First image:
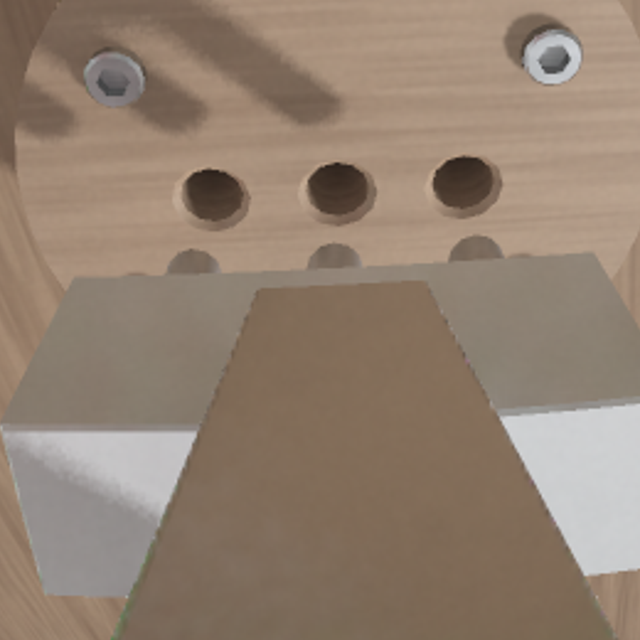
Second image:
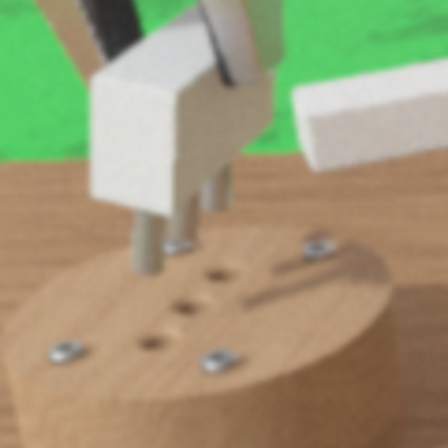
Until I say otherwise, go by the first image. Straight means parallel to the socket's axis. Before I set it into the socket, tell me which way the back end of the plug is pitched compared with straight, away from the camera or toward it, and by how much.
Toward the camera by 12°
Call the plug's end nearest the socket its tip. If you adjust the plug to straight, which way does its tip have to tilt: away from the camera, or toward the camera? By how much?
Toward the camera, 12 degrees
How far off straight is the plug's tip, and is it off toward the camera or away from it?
12°, away from the camera
